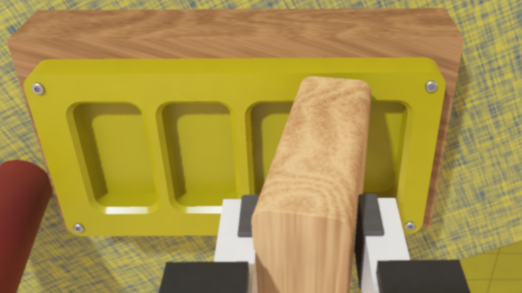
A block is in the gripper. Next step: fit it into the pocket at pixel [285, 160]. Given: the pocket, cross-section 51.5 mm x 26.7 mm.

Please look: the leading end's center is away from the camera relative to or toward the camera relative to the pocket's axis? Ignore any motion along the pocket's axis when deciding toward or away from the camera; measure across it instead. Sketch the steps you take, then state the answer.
Leading end at (333, 137), pocket at (285, 160)
Gap along the axis ≈ 7.6 mm
Pushed straight in, it lands at (332, 126)
Its miss has a component of 31.3 px toward the camera
Scale that way ≈ 2.09 px/mm
Offset = 31.3 / 2.09 = 15.0 mm
=> toward

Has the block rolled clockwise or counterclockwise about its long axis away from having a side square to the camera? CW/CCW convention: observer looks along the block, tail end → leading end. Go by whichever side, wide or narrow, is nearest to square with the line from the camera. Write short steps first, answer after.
Across its leading end, its midline runs from (300, 134) to (367, 140)
Square to the camera, that would run from (300, 130) to (366, 144)
So it's rolled about 9° counterclockwise
=> counterclockwise

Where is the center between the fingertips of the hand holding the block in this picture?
(308, 222)

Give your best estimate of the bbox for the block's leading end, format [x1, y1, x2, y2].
[300, 75, 372, 193]

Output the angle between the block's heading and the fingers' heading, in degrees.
11°

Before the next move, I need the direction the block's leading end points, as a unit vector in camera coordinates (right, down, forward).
[0.18, -0.56, 0.81]

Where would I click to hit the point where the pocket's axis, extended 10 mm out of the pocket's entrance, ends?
(285, 175)
